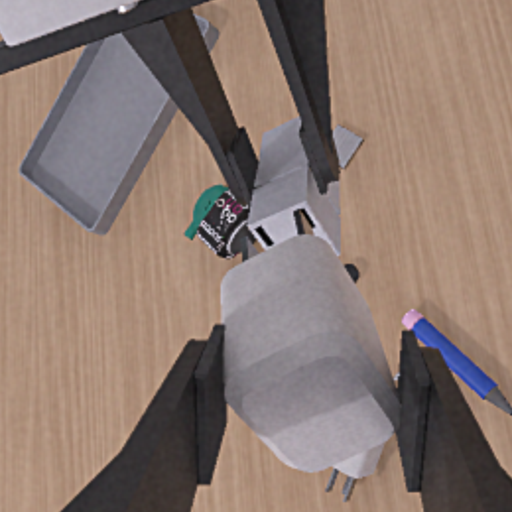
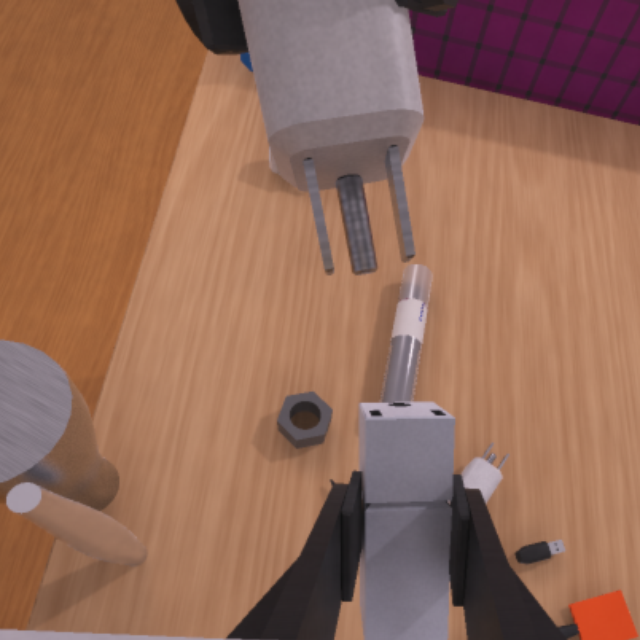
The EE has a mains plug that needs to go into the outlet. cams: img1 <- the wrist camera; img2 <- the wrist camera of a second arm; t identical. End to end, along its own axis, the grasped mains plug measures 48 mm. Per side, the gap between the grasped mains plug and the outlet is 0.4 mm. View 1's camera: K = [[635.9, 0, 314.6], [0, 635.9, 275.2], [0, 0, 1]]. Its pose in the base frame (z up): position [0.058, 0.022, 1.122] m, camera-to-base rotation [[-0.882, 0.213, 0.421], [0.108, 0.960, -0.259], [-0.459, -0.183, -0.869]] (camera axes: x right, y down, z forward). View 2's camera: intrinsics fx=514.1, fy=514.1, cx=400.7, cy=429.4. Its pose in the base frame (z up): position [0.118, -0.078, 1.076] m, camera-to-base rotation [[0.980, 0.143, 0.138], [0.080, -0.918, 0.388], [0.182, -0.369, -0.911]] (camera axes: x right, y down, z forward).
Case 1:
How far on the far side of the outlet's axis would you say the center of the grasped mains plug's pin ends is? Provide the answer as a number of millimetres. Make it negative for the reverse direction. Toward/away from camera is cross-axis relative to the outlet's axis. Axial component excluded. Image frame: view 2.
-16.9
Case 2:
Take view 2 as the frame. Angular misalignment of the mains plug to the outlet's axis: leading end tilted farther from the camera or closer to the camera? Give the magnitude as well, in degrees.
Farther, 1°
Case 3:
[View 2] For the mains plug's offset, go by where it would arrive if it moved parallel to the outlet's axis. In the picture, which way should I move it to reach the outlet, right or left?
right
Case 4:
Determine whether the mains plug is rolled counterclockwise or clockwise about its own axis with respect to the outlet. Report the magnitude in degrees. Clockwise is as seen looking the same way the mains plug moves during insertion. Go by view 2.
Clockwise, 1°
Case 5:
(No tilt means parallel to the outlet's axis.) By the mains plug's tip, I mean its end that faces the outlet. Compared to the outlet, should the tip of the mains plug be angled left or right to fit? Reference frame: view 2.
Left.
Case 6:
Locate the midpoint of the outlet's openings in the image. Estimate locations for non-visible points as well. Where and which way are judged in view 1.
(294, 241)
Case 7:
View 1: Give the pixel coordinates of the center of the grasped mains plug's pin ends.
(288, 250)
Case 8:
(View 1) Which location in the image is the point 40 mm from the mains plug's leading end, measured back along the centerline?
(313, 382)
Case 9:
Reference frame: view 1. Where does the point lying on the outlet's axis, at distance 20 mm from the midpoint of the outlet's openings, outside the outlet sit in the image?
(290, 292)
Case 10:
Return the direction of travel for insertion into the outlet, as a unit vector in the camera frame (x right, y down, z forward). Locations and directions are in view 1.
[0.02, -0.66, 0.75]
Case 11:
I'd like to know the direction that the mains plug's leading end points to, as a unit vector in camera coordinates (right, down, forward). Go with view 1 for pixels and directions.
[-0.14, -0.59, 0.80]
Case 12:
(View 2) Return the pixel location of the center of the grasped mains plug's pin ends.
(367, 270)
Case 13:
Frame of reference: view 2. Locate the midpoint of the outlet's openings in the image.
(403, 408)
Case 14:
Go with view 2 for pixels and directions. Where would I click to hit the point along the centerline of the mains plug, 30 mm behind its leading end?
(331, 72)
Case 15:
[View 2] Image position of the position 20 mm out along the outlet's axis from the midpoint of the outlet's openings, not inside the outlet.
(404, 311)
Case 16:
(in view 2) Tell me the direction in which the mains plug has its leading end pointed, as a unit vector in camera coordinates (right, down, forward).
[0.17, 0.96, 0.22]
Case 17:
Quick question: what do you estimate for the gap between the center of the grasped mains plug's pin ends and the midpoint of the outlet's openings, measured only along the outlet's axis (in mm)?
26.3 mm
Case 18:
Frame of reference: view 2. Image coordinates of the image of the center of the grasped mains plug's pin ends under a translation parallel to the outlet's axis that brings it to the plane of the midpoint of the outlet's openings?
(367, 423)
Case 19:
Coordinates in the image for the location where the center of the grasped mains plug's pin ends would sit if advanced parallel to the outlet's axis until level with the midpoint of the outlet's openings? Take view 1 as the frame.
(293, 183)
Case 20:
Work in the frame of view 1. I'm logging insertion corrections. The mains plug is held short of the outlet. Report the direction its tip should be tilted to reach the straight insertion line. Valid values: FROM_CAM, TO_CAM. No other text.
TO_CAM
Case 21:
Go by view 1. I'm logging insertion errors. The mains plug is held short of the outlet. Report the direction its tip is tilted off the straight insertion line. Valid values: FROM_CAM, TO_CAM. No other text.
FROM_CAM
